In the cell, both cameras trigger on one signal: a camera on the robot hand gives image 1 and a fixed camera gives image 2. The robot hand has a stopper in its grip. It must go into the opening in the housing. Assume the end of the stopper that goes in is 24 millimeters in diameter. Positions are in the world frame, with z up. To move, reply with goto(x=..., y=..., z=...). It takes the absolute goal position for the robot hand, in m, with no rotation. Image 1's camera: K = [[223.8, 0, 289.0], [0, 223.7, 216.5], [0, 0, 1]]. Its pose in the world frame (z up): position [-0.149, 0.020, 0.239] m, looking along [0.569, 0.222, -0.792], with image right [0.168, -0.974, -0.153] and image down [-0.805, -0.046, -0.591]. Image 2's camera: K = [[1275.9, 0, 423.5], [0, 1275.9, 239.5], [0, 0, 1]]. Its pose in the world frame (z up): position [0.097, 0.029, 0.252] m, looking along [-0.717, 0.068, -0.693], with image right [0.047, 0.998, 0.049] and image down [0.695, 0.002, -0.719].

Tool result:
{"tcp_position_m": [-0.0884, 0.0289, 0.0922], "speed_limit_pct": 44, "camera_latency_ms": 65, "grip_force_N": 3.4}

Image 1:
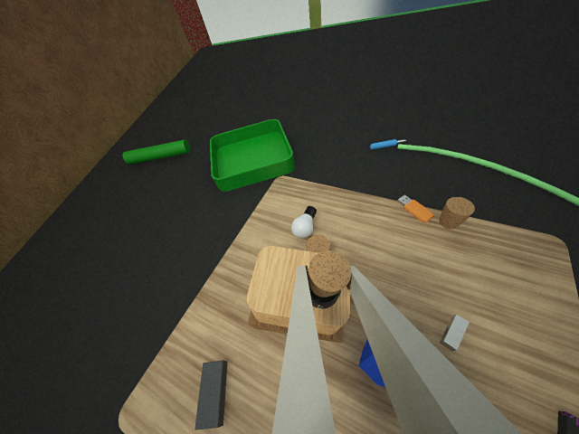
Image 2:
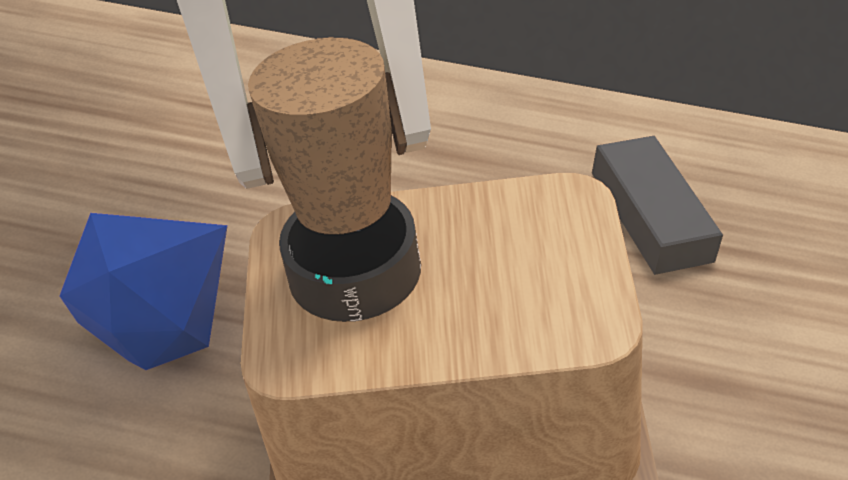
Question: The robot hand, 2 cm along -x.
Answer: goto(x=-0.1084, y=0.0289, z=0.0922)
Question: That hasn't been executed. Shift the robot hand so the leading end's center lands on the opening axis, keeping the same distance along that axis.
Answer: goto(x=-0.0874, y=0.0285, z=0.0921)
